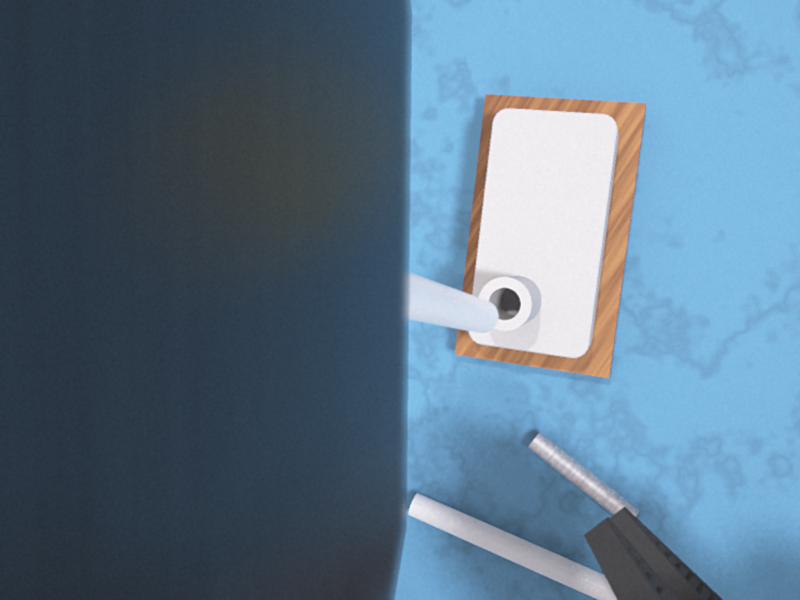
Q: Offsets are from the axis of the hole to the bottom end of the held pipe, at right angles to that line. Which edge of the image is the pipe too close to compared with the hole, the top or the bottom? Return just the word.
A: bottom
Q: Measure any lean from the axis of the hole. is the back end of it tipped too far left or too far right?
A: left
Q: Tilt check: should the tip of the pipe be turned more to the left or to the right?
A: left
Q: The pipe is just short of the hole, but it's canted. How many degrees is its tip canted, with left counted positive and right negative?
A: -3°
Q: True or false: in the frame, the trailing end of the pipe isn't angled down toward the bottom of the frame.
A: True
